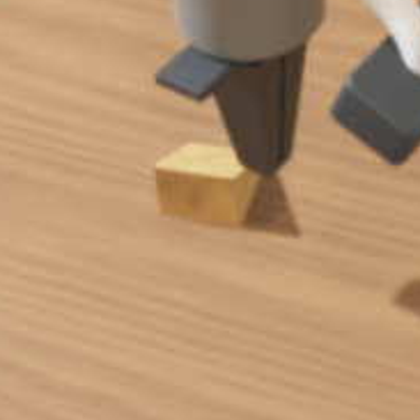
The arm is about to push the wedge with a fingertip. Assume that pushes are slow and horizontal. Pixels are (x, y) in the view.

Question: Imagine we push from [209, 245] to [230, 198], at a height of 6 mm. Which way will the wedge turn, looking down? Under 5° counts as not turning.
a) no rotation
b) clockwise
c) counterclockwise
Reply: c
